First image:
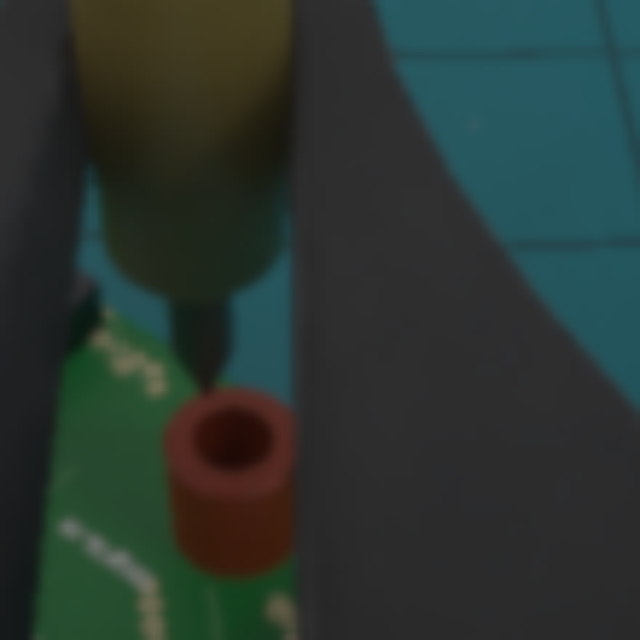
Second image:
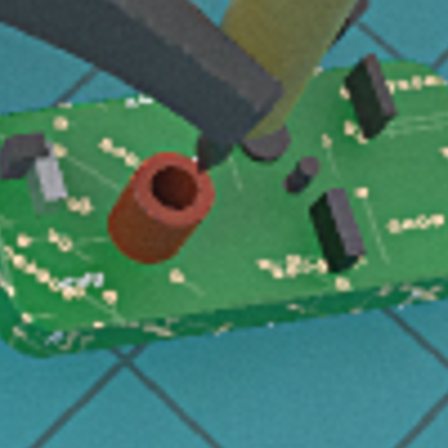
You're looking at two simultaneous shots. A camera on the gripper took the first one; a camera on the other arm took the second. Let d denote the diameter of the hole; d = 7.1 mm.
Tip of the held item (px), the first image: (206, 394)
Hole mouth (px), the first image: (233, 438)
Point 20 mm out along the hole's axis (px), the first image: (229, 298)
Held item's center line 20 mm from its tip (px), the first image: (196, 255)
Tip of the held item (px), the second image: (200, 171)
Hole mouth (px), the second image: (174, 188)
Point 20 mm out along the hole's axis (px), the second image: (213, 132)
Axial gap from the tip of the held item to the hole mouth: 4.9 mm
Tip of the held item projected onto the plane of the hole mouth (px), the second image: (191, 184)
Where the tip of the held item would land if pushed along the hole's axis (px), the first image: (207, 425)
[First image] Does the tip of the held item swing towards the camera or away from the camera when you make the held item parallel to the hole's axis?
Towards
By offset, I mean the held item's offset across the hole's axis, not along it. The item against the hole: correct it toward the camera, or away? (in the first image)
toward the camera
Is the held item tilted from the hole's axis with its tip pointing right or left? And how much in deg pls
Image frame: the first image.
0°
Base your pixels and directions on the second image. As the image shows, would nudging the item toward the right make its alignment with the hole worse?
Yes
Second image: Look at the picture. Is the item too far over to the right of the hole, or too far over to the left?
right
